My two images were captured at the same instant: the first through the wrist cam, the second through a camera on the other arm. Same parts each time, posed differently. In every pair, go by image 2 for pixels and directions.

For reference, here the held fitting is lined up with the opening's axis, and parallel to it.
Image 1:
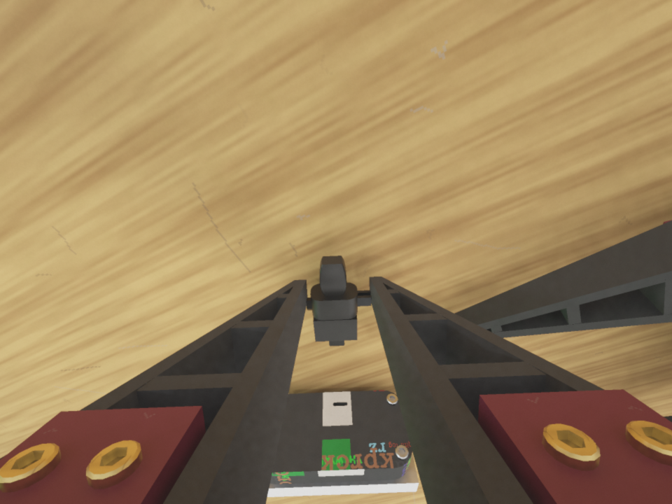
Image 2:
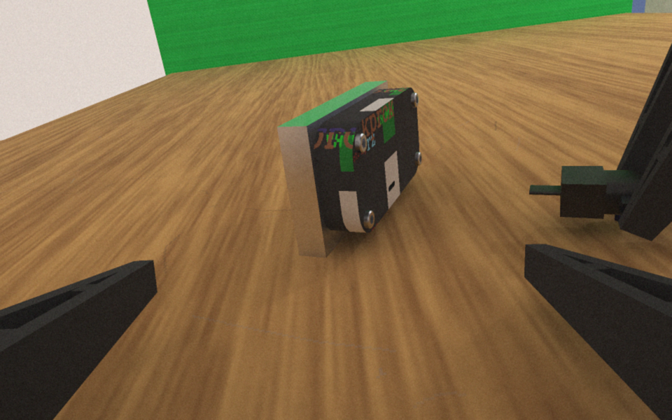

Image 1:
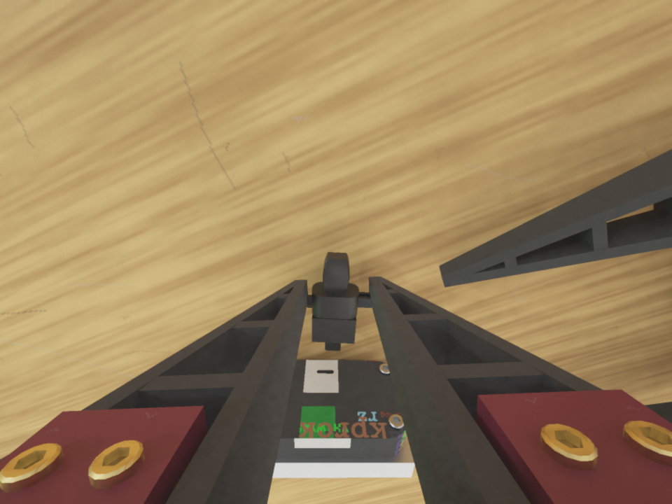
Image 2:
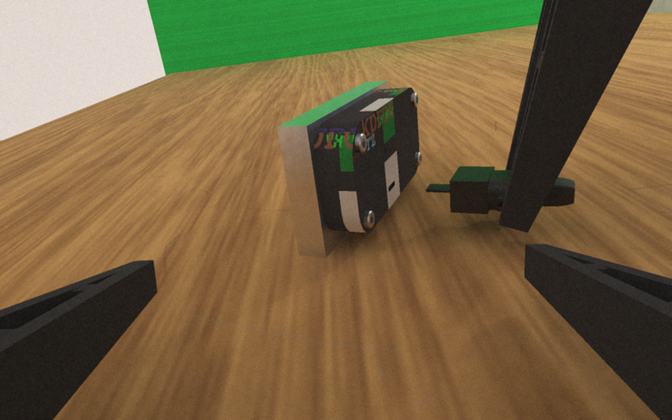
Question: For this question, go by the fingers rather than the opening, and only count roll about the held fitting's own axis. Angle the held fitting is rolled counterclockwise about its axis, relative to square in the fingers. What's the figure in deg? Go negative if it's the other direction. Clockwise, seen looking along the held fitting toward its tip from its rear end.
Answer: -2
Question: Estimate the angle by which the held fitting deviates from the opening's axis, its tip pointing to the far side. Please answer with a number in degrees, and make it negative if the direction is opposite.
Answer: 0
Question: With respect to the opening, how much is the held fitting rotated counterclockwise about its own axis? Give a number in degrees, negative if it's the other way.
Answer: -2

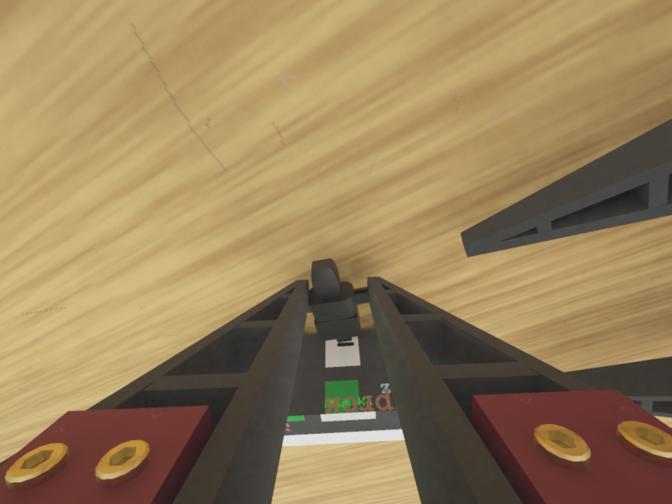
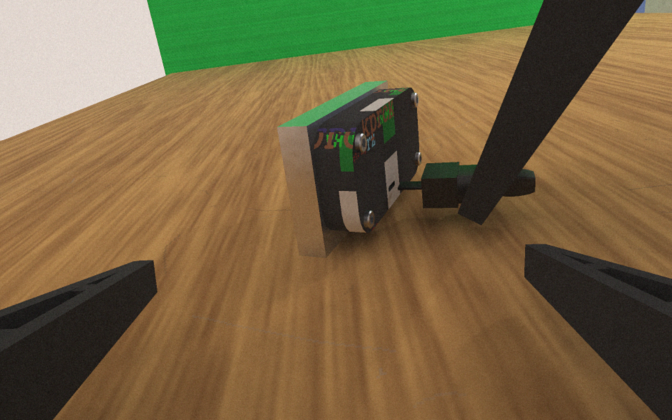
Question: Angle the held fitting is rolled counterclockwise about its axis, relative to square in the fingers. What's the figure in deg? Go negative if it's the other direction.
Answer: 0
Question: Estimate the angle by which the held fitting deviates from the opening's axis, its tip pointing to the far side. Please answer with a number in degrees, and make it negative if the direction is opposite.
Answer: -6
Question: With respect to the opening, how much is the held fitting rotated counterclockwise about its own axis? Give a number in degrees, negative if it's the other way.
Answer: 0

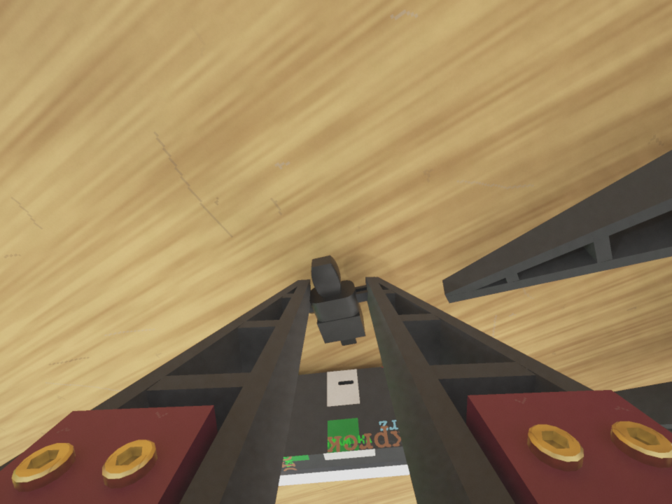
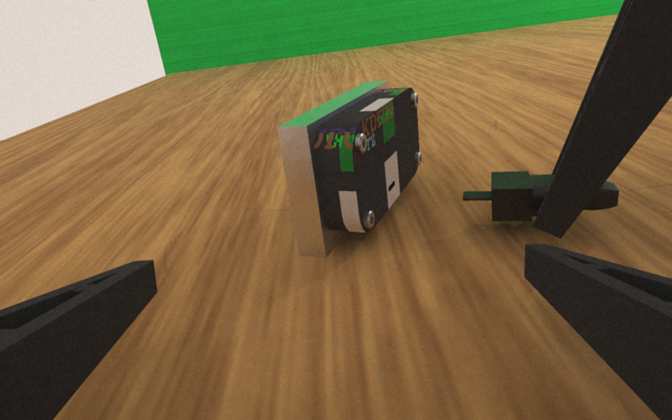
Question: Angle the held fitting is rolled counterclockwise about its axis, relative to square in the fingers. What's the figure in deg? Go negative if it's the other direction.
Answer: 0
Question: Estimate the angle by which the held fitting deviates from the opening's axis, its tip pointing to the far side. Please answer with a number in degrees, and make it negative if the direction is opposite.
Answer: -7
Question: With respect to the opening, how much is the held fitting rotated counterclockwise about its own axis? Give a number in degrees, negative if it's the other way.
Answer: -1

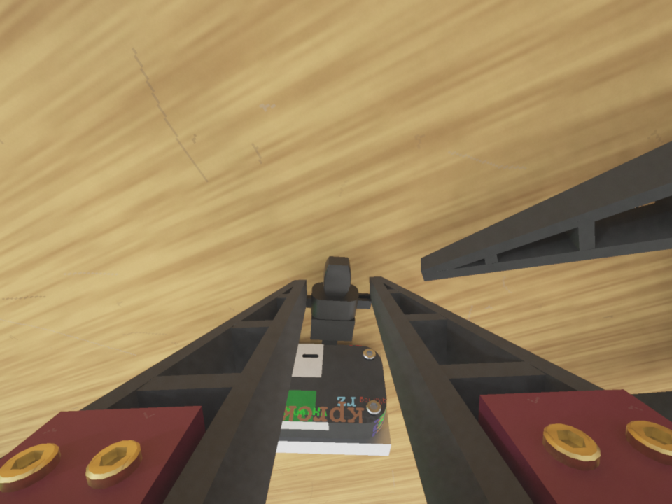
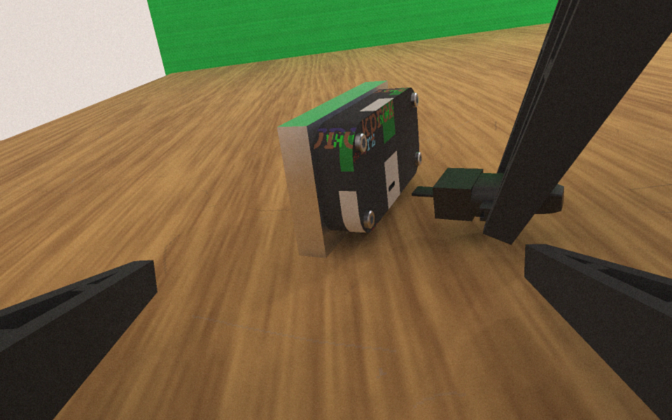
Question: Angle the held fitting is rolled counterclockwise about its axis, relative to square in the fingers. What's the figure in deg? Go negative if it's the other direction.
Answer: 0
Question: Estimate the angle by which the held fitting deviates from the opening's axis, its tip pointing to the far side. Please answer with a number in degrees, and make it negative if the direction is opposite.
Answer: +5
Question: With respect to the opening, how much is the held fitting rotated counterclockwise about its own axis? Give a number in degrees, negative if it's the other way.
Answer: +2
